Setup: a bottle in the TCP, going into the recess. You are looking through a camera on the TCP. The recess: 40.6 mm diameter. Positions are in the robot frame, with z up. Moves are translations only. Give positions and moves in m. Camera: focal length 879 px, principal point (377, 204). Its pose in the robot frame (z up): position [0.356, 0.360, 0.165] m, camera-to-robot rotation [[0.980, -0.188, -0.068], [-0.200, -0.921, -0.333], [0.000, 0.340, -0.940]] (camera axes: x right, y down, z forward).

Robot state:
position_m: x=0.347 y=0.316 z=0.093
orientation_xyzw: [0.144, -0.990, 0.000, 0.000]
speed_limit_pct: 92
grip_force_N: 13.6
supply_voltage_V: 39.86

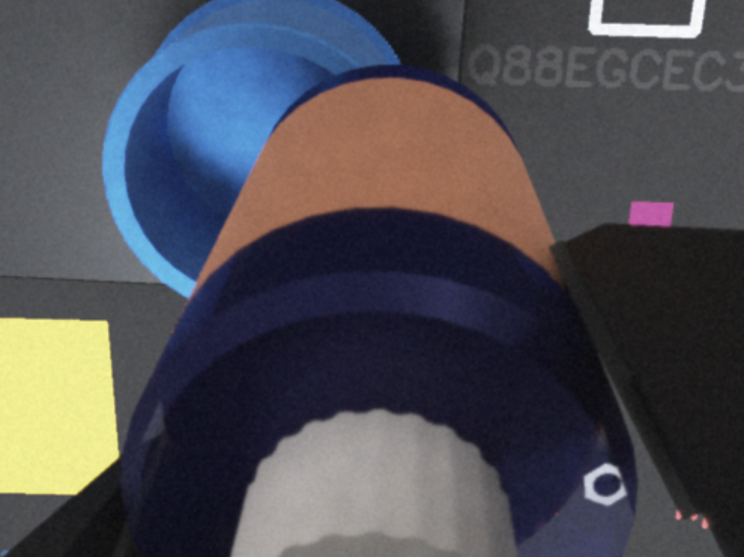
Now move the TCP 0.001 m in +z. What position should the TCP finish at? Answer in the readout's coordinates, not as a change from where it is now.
x=0.347 y=0.316 z=0.094
